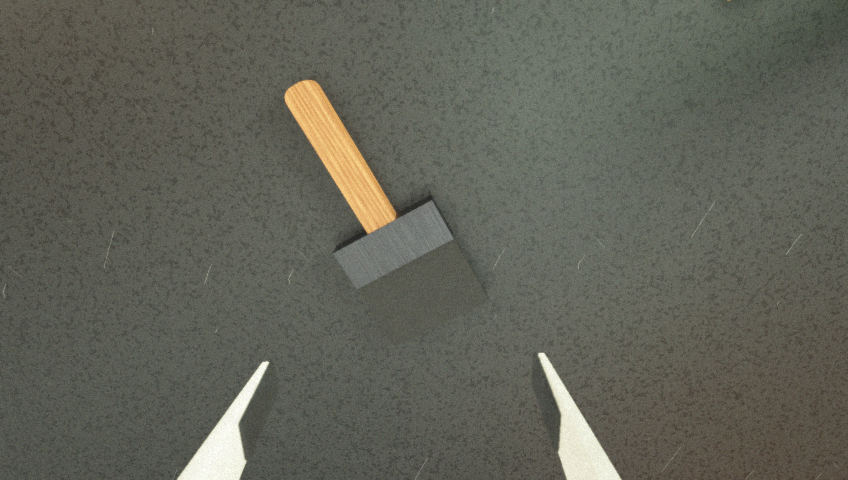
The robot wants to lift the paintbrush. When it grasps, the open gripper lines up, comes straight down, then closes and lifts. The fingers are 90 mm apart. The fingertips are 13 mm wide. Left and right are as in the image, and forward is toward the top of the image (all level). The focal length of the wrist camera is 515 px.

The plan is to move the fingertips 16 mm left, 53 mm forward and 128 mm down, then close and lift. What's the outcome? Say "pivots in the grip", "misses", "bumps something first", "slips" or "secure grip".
secure grip
